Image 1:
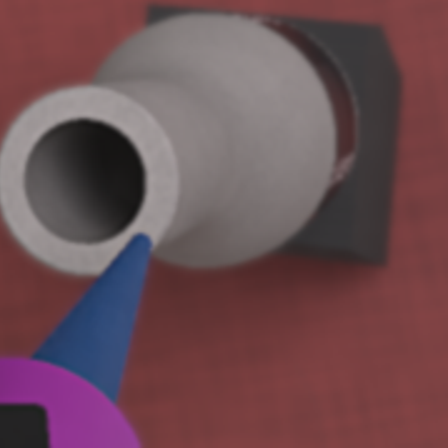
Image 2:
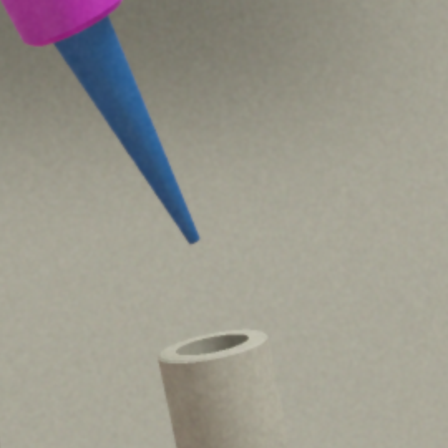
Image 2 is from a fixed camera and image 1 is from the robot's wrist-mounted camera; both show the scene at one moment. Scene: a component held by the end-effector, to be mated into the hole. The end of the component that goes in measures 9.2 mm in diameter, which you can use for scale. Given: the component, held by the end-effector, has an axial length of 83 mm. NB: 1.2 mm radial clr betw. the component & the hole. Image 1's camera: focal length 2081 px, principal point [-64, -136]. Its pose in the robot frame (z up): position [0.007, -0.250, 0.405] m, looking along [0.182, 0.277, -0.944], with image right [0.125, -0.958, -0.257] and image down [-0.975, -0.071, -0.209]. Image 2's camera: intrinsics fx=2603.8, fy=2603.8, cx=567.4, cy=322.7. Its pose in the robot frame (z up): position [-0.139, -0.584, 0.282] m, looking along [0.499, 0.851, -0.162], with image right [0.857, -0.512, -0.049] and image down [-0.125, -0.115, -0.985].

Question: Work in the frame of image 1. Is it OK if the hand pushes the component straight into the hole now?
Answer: No. Swing the component's back end 17.1° toward the top of the picture, pivoting on its leading end. Shift the component 8.5 mm to the left and 3.6 mm toward the top of the picture. Then slide it straight in.
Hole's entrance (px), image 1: [84, 181]
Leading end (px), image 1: [141, 243]
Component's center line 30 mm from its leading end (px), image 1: [55, 414]
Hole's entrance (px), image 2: [212, 344]
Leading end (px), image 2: [194, 241]
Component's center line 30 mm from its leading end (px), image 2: [100, 66]
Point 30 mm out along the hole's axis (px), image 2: [173, 156]
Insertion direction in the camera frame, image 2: [0.16, 0.96, 0.23]
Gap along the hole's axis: 18.1 mm
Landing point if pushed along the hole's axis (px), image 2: [218, 356]
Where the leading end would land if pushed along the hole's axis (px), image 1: [176, 223]
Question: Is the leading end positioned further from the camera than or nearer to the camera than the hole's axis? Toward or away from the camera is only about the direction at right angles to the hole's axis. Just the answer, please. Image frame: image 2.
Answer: Nearer
